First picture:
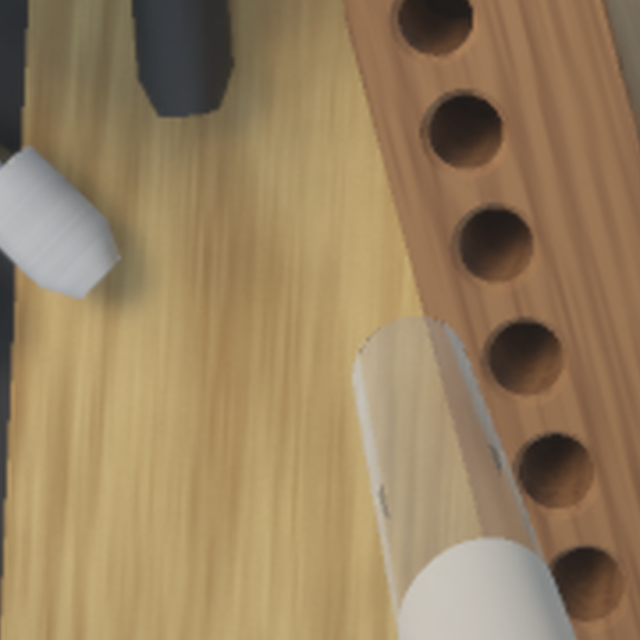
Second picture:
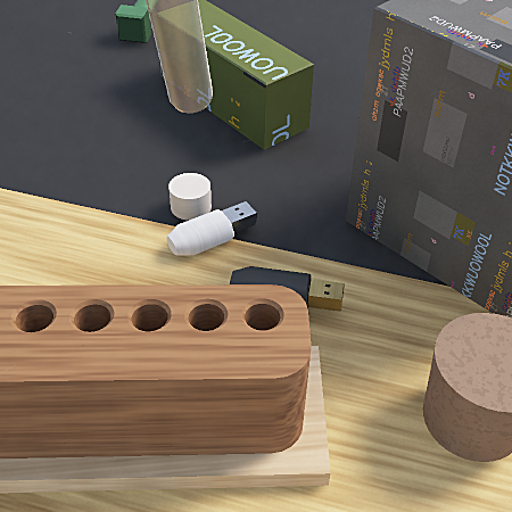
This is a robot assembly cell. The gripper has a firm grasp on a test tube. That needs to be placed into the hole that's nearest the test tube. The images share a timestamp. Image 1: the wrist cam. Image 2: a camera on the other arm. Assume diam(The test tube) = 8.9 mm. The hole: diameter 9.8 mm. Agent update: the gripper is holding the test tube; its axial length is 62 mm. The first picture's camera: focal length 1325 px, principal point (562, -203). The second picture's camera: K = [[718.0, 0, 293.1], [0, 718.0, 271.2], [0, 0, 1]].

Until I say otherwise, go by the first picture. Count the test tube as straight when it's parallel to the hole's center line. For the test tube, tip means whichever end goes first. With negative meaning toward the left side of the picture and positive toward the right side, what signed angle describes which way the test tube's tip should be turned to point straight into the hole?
+14°
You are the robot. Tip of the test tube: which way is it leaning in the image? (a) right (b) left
b
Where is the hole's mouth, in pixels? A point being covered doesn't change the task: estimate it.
(465, 134)
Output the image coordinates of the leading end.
(409, 367)
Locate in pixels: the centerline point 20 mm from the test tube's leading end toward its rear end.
(448, 509)
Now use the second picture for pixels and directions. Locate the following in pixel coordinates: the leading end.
(191, 98)
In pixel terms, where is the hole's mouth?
(206, 314)
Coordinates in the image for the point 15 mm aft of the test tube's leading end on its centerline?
(179, 39)
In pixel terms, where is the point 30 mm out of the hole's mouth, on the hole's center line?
(201, 233)
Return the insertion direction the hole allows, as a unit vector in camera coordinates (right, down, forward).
[-0.05, 0.70, 0.71]
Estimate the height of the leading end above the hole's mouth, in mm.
68.1
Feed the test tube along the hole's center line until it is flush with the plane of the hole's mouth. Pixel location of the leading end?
(204, 318)
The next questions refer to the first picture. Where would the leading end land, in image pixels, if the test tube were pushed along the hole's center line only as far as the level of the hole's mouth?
(475, 134)
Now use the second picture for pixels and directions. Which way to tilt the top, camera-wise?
Away from the camera.
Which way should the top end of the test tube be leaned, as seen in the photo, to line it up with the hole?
Right
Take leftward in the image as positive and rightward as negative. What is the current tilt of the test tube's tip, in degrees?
-6°
